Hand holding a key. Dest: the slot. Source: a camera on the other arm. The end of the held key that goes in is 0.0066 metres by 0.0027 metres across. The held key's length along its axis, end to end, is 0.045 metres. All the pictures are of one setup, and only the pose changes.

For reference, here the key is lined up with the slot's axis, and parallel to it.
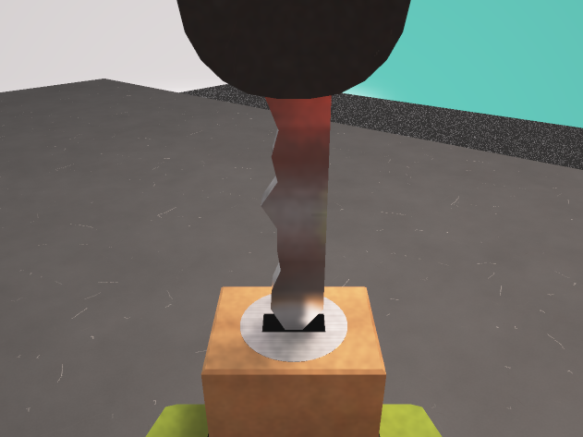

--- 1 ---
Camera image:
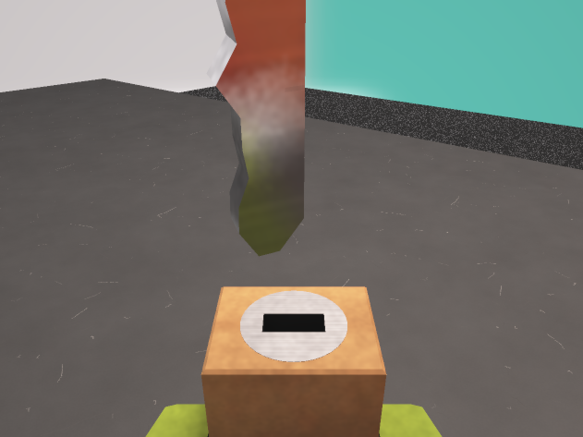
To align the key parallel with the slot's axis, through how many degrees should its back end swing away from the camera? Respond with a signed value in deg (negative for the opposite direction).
8.2
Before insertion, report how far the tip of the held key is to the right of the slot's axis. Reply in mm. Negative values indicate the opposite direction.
-2.9
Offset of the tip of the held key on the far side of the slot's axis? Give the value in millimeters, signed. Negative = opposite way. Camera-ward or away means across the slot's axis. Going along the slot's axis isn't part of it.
-6.0
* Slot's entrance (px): (293, 323)

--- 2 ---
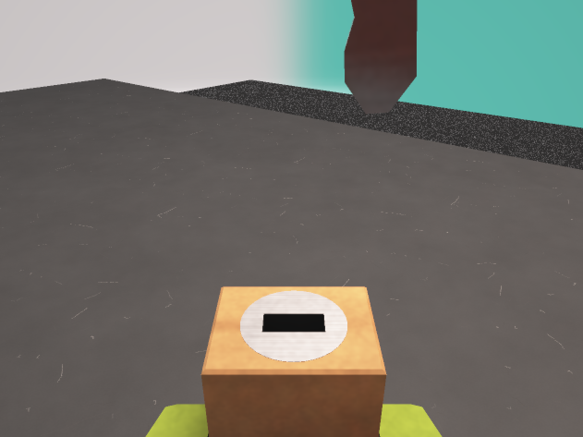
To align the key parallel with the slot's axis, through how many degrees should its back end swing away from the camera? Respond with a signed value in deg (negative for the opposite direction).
9.8
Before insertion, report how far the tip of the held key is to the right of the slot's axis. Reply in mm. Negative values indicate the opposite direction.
7.6
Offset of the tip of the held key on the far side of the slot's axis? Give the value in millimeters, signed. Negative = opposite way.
-0.5
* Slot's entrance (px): (293, 323)

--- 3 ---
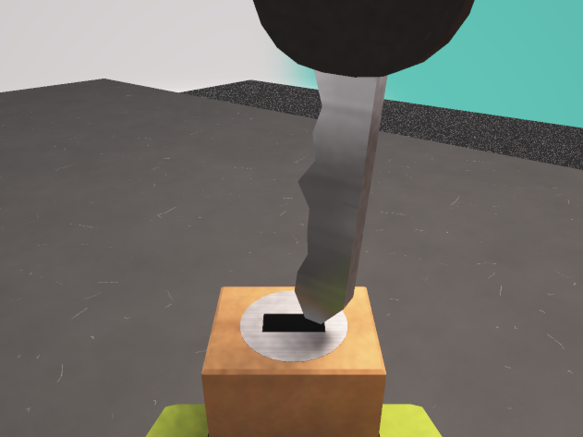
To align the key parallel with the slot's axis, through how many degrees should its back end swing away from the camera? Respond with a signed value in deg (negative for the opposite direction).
-1.6
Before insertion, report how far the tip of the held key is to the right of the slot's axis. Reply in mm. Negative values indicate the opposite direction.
2.8
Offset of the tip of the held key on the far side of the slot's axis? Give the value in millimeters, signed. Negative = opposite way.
-1.1
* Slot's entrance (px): (293, 323)
